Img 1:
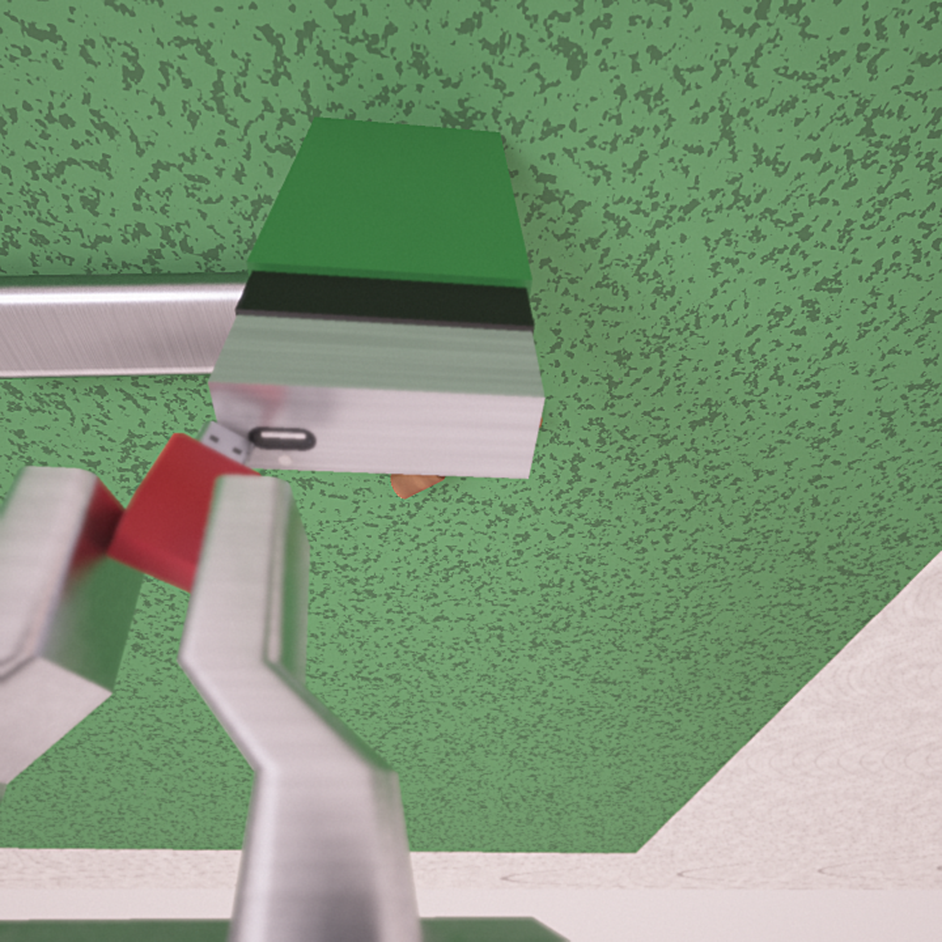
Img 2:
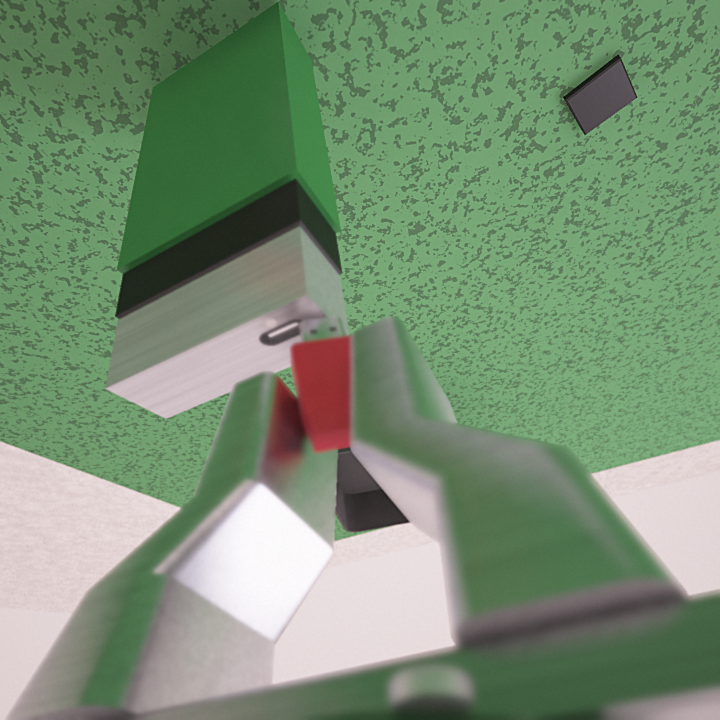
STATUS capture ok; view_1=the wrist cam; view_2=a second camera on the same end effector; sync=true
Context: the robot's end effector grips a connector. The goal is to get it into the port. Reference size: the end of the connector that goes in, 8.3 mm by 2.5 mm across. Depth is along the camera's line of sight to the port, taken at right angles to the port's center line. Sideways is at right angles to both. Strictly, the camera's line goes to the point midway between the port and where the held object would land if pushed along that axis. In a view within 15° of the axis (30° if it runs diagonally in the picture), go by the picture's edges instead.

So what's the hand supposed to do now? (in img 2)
Tilt the connector's tail end 5.9° left and 2.5° farther from the camera, pivoting on its leading end. Roll it 31.9° counterclockwise, as seen from its tail end. Move the connector 0.0071 m left and 0.0031 m farther from the camera. Then guide it straight in.
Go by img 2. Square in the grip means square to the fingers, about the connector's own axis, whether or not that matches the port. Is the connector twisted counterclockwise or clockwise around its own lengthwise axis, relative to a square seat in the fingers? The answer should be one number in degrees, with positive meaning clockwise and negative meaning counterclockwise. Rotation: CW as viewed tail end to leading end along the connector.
32.0
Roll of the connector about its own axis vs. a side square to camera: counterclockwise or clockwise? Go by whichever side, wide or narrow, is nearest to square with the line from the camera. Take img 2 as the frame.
clockwise
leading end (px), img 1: (230, 435)
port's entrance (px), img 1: (282, 438)
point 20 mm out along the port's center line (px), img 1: (256, 536)
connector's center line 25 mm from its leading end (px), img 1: (160, 562)
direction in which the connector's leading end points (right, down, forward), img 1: [0.07, -0.67, 0.74]
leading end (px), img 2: (319, 321)
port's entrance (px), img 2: (283, 333)
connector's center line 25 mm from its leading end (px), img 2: (349, 435)
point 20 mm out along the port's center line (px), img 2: (289, 424)
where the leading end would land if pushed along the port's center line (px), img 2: (319, 319)
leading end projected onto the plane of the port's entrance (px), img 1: (231, 433)
